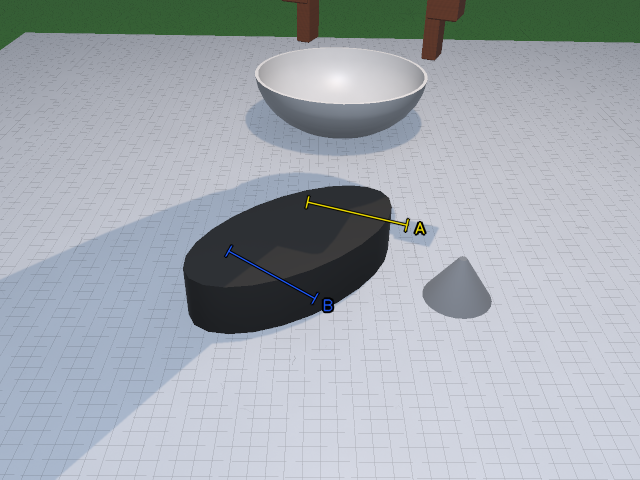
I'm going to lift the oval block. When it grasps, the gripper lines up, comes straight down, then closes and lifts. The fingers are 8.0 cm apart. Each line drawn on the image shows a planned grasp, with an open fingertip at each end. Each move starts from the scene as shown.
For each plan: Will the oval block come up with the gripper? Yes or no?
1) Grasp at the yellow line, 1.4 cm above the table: No
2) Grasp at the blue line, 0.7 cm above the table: No
